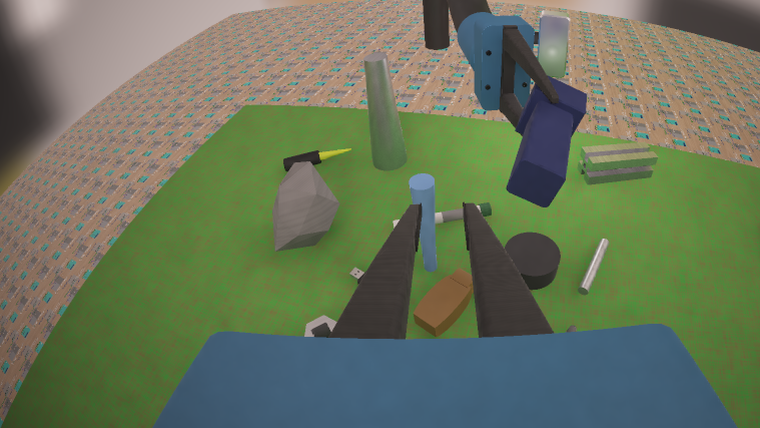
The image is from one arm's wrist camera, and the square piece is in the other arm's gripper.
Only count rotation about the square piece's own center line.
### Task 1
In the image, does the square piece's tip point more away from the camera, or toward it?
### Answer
toward
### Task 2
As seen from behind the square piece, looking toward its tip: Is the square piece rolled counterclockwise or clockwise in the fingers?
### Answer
counterclockwise
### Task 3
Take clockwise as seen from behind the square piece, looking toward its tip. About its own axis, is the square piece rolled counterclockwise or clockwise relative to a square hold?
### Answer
counterclockwise
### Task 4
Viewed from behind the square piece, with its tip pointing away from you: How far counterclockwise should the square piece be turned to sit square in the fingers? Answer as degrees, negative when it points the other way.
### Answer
-17
